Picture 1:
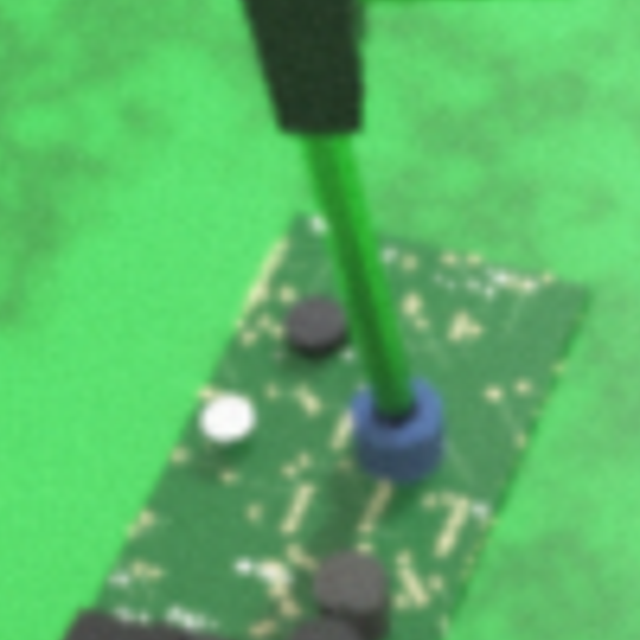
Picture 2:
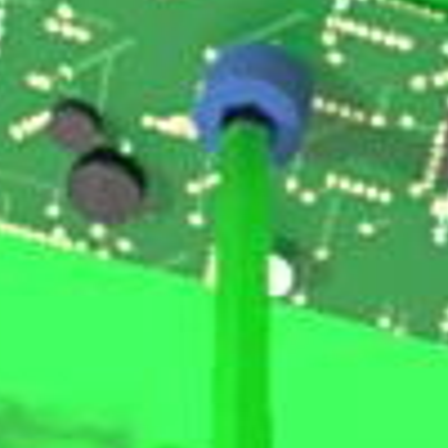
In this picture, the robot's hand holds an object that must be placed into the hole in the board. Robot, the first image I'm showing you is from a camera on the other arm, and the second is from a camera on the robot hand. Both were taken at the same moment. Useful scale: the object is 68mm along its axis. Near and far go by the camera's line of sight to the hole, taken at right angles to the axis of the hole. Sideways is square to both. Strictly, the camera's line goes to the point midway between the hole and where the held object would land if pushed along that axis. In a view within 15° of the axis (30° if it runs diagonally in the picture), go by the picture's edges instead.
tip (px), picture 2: [245, 140]
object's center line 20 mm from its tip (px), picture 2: [243, 286]
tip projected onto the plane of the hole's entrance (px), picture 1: [395, 409]
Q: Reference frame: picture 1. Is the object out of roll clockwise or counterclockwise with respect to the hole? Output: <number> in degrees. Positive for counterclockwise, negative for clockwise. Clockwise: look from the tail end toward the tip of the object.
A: 20
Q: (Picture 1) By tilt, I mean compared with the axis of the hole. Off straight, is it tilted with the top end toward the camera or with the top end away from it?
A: Top toward
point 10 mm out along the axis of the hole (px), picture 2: [228, 194]
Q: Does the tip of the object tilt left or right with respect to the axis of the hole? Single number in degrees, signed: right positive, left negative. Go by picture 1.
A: 3
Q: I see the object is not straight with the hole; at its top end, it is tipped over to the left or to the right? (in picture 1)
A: It is tipped to the left.
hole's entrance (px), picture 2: [248, 128]
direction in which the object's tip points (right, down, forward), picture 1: [-0.01, 0.38, 0.92]
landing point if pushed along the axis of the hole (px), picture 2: [248, 128]
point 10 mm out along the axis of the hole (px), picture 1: [385, 346]
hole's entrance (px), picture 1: [395, 409]
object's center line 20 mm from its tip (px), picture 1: [364, 291]
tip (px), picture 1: [393, 397]
